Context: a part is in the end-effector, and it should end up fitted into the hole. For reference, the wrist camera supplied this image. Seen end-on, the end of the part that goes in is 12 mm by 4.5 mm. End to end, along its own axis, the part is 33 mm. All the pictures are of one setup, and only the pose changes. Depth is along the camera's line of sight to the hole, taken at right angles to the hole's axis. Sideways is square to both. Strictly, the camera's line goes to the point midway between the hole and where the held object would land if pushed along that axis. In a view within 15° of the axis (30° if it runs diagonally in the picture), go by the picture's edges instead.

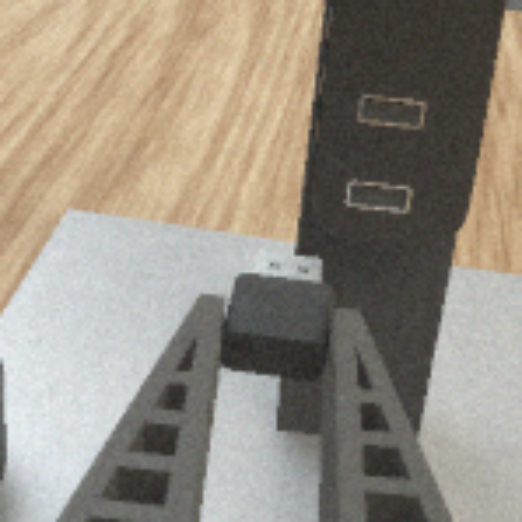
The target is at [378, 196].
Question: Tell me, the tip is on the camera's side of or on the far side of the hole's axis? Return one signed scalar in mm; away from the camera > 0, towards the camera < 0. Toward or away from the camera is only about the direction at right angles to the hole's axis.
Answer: -2

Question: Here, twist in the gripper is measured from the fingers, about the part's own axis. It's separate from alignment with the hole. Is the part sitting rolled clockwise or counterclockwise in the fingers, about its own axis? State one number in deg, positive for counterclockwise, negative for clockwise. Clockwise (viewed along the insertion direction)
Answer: 0

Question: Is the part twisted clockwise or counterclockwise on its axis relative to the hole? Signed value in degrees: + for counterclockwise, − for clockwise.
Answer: 0

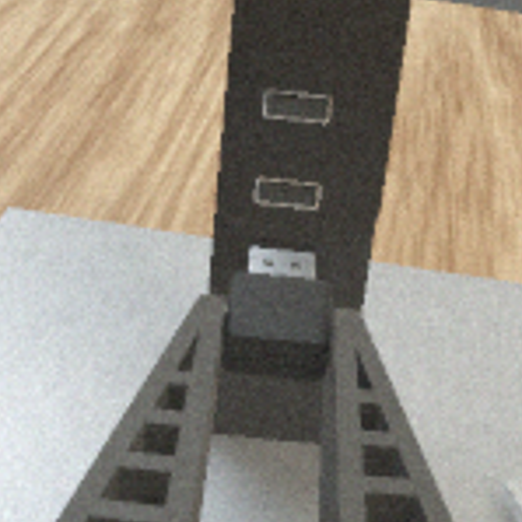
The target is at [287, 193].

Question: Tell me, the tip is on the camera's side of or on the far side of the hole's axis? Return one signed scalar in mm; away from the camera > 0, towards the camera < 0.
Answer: 0

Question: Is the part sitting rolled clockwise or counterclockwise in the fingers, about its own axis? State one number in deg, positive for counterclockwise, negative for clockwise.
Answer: 0

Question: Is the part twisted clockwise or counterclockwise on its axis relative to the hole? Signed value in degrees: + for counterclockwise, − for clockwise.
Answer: 0

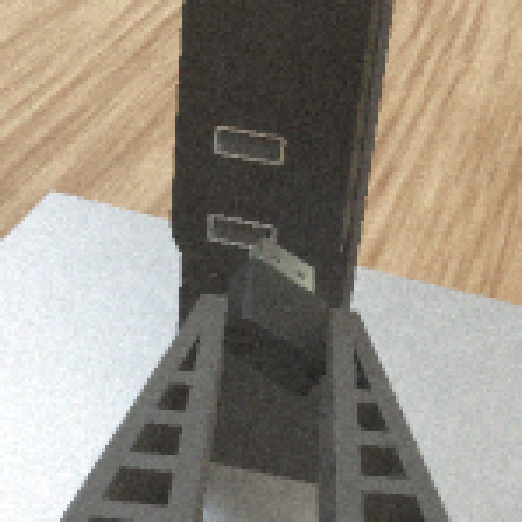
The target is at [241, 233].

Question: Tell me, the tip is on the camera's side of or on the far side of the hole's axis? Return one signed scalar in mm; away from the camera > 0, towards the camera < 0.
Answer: -6

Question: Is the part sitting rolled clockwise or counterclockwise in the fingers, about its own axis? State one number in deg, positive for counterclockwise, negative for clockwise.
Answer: -30

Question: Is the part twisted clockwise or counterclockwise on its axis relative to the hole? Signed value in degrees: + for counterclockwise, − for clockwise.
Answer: -30

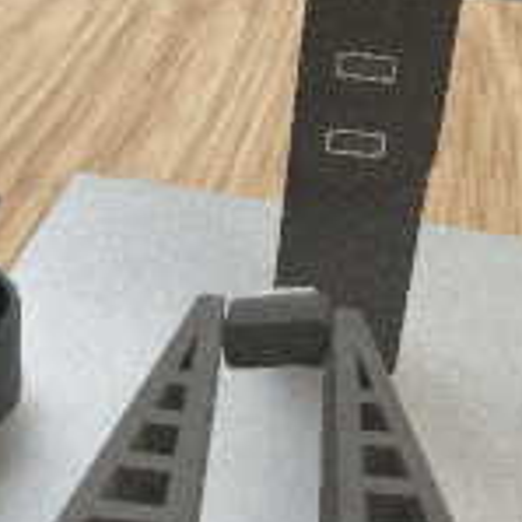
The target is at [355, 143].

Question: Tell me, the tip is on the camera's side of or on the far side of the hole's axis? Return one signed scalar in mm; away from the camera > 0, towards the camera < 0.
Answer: 3

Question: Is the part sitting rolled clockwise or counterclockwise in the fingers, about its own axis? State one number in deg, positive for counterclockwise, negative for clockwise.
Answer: 11

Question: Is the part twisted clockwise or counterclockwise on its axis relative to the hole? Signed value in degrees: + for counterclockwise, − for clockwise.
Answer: 12

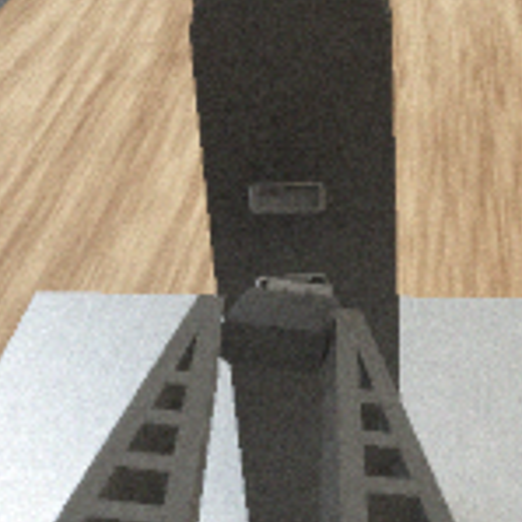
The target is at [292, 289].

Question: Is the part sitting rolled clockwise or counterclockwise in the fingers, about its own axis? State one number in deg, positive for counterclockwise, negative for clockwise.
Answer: 2

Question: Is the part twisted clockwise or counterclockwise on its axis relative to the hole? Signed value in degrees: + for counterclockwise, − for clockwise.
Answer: -6

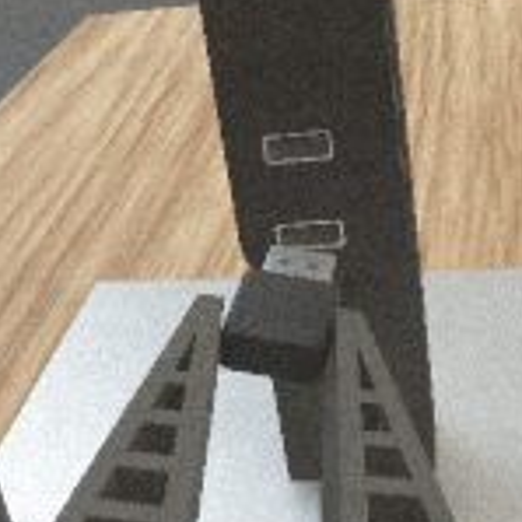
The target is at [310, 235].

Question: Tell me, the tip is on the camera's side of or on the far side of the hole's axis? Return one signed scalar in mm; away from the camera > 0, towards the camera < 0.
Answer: -5

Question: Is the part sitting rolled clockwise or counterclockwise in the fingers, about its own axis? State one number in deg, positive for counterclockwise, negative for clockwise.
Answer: 0

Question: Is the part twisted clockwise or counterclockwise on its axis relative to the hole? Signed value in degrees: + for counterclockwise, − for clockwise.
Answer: -14

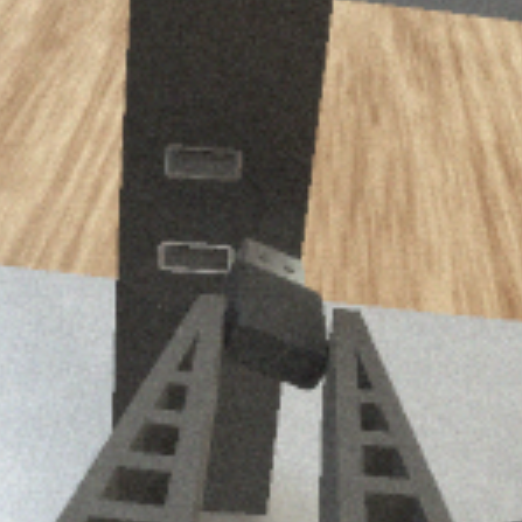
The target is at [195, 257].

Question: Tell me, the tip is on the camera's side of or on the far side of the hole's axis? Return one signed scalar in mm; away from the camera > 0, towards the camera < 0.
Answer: 0

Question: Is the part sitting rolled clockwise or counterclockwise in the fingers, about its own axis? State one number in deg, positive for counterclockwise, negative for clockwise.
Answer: -22

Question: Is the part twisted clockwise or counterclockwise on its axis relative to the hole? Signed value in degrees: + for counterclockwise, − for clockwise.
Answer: -22

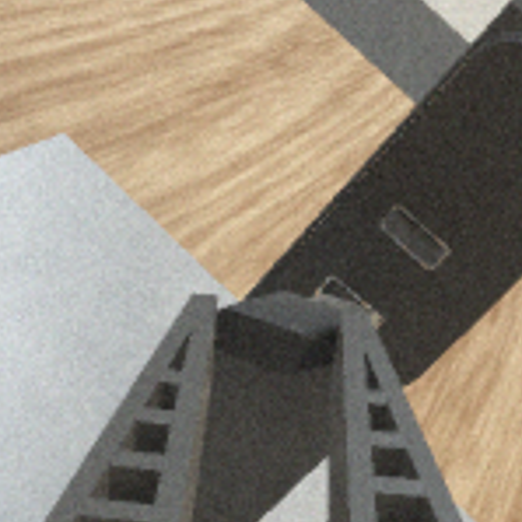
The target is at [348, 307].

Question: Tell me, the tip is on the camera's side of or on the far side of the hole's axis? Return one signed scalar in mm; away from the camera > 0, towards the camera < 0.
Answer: -2

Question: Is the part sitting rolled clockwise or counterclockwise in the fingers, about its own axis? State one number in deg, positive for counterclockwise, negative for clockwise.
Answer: -5

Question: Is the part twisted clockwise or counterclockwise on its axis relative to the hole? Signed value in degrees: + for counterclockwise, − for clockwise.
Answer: 32
